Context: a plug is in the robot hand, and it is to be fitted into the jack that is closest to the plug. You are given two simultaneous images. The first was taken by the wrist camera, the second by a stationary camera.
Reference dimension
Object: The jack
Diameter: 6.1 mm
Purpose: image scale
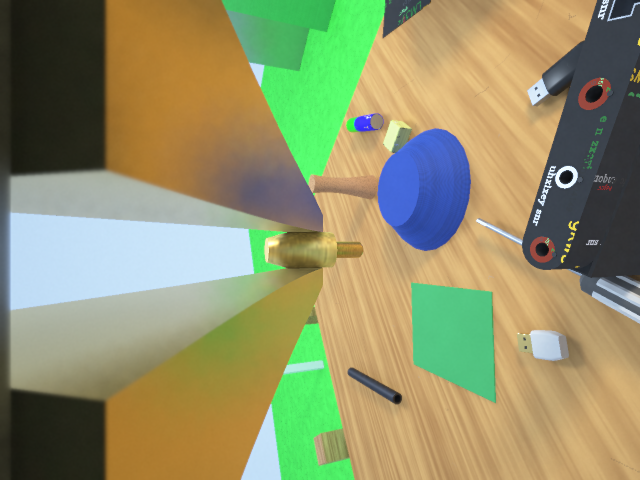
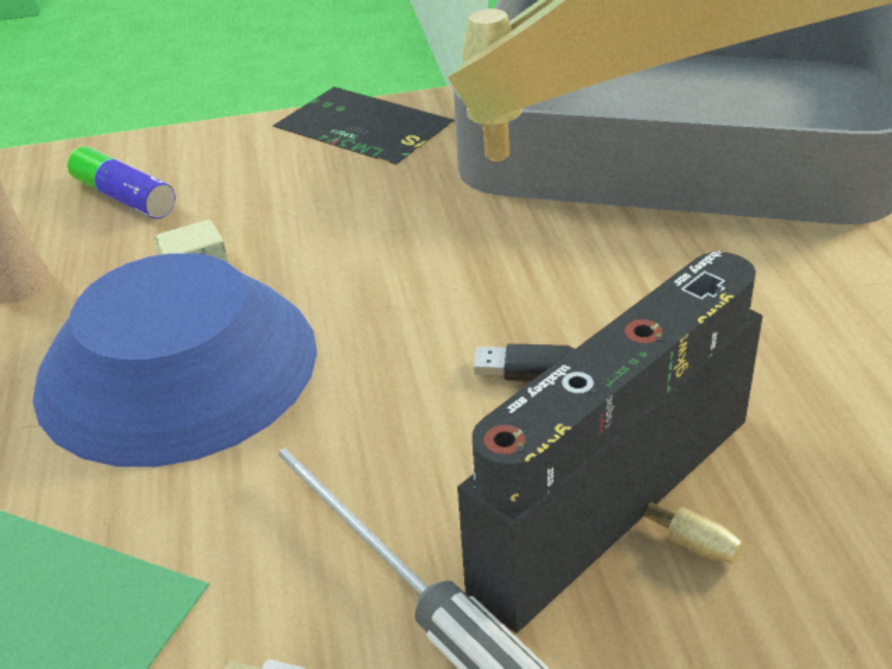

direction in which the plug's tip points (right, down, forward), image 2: [0.09, 0.79, 0.61]
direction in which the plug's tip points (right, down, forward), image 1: [0.95, 0.00, 0.32]
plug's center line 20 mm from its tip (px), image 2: (491, 73)

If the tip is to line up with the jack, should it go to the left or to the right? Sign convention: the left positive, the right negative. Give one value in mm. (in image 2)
0.5

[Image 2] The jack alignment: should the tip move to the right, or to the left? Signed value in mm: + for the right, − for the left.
-0.5
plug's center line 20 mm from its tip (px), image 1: (304, 250)
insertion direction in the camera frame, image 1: [0.94, -0.01, 0.35]
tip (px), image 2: (497, 157)
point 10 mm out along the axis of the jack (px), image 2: (503, 412)
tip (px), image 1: (360, 249)
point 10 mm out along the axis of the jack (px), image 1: (525, 249)

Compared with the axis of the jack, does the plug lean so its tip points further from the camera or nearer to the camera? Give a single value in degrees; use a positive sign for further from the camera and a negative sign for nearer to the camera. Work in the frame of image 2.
-1

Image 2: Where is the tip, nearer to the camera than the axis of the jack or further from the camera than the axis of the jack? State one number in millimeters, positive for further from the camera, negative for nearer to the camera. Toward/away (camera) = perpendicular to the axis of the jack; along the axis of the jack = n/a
1.0

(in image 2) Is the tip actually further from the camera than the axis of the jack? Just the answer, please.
yes

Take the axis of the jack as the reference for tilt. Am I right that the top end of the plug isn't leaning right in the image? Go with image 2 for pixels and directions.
Yes

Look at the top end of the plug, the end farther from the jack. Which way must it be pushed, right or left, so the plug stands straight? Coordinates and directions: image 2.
Right
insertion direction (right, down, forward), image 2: [0.06, 0.77, 0.63]
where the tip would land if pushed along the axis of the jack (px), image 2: (506, 436)
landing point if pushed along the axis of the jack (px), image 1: (542, 247)
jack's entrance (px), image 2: (504, 439)
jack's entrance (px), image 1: (542, 249)
